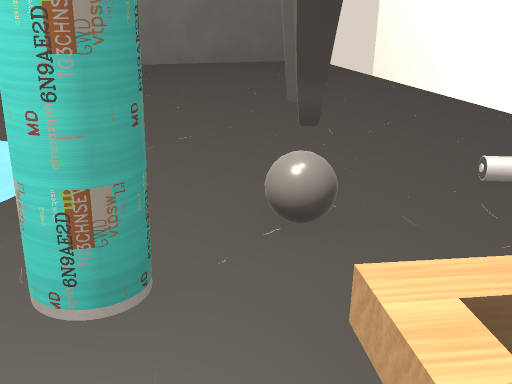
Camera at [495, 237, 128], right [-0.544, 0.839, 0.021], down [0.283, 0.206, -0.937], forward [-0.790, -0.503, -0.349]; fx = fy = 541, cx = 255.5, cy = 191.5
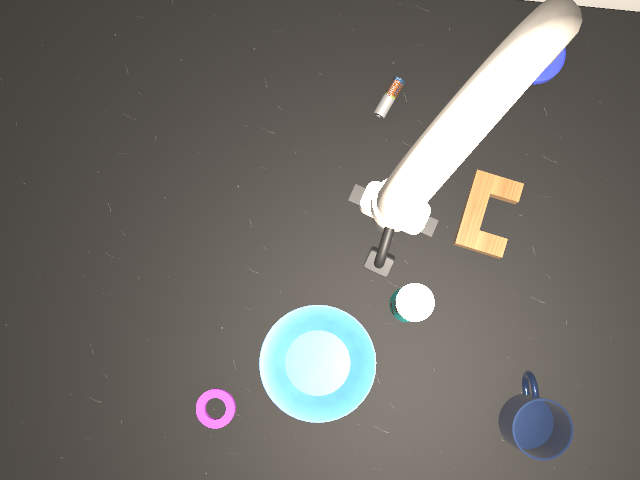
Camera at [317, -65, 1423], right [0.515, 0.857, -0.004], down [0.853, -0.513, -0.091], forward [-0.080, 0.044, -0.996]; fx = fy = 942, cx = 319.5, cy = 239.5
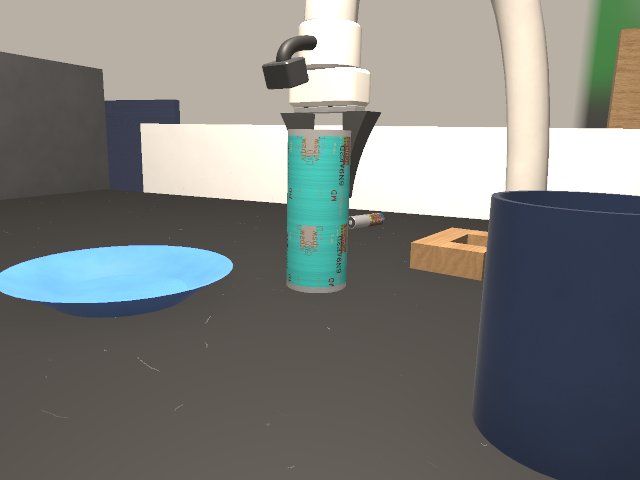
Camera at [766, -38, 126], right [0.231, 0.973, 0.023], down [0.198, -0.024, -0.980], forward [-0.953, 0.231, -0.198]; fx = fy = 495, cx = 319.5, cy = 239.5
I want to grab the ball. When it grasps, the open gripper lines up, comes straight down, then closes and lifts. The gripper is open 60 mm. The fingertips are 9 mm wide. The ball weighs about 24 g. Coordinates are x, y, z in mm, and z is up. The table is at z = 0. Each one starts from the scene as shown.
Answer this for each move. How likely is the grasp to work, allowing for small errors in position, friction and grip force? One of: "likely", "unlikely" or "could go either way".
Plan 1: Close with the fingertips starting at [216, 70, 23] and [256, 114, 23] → likely
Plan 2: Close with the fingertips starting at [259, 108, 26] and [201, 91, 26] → could go either way
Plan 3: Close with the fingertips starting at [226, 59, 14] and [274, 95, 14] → unlikely
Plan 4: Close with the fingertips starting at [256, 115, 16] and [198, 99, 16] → likely
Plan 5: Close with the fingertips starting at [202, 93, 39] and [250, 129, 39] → unlikely
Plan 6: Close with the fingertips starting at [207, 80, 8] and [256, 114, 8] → likely
